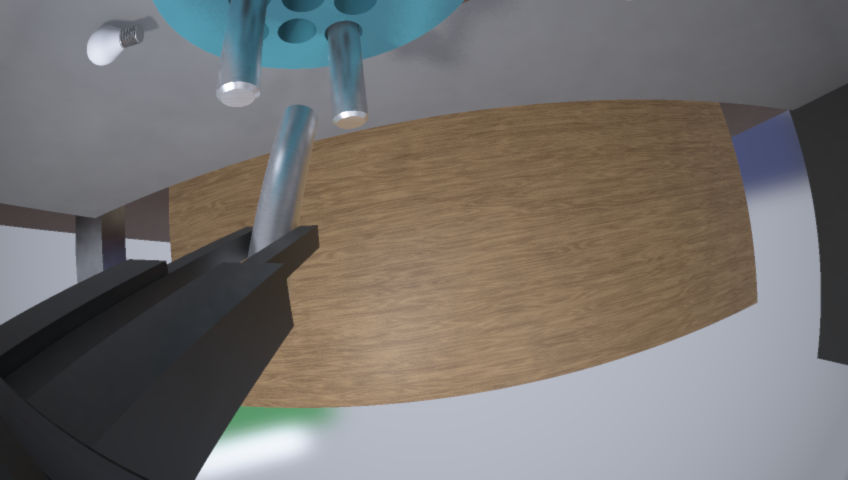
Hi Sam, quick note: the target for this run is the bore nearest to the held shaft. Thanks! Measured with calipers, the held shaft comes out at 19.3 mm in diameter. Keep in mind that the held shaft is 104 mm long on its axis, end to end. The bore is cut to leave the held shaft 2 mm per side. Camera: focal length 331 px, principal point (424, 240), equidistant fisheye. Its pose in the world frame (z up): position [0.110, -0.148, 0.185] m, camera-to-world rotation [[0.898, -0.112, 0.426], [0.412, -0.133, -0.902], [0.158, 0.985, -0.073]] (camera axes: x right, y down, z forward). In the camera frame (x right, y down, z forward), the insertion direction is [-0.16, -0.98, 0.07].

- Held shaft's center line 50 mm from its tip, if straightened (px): (307, 208)
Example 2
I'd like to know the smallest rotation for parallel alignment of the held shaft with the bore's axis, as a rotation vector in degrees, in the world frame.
[13, 15, 0]
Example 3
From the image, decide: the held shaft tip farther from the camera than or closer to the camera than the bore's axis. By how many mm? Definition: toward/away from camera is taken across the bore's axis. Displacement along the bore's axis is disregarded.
Farther, 0.4 mm
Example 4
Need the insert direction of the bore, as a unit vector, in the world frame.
[0.00, 0.00, -1.00]
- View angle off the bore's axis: 48°
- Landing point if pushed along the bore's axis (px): (300, 31)
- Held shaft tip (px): (301, 114)
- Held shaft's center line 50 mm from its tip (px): (280, 199)
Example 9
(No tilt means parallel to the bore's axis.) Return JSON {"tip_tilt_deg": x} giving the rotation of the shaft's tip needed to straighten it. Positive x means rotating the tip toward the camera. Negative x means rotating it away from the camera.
{"tip_tilt_deg": 14}
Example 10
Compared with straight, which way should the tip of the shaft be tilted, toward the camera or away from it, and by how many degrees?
Toward the camera, 14°
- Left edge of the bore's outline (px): (277, 32)
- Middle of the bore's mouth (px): (297, 31)
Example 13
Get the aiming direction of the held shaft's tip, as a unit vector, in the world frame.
[0.25, -0.22, -0.94]
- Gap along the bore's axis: 58.3 mm
